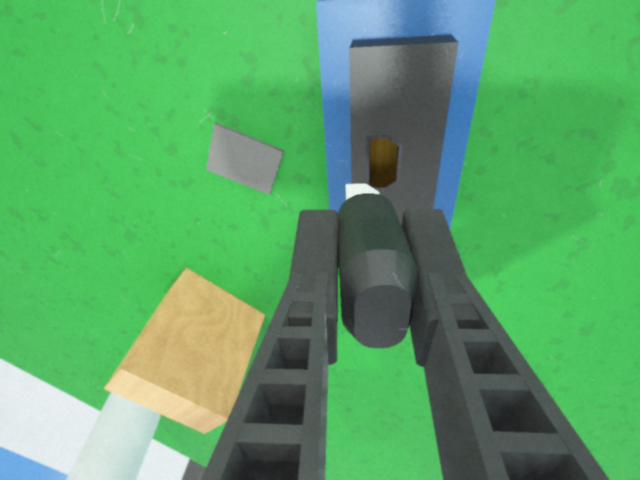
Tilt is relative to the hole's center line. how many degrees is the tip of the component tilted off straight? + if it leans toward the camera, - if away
-7°
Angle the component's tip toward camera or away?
toward
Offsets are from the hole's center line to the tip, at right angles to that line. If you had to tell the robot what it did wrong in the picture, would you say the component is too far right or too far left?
I'd say it's too far left.
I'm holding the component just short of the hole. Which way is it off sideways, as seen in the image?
Left.
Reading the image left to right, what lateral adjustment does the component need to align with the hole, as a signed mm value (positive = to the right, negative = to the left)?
+6.4 mm
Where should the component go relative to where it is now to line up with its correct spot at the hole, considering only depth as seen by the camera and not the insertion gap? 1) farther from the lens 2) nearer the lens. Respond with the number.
2
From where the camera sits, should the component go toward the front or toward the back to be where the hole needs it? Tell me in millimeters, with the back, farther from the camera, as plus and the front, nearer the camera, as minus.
-2.7 mm
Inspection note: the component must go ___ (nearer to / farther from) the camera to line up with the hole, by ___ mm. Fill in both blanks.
Nearer to, 2.7 mm
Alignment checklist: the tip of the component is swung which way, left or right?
left
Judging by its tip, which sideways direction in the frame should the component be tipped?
Right
